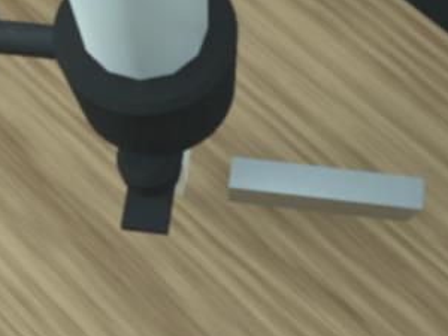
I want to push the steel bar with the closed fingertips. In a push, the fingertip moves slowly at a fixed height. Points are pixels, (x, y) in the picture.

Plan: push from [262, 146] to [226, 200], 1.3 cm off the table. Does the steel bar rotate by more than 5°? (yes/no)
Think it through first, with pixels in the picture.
In the picture, it goes mostly down.
The center of mass is at [322, 190].
The push's line passes left of the center of mass.
Pushing down, left of the center of mass, turns it counterclockwise.
Answer: yes
